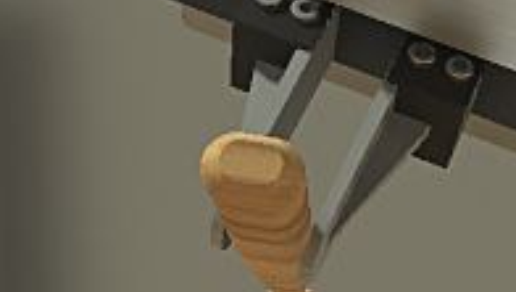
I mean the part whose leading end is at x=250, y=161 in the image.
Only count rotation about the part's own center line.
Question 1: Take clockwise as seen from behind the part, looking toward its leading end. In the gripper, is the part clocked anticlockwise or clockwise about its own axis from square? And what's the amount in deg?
Clockwise, 13°
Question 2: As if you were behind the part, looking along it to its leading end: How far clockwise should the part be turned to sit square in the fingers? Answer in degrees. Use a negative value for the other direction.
-13
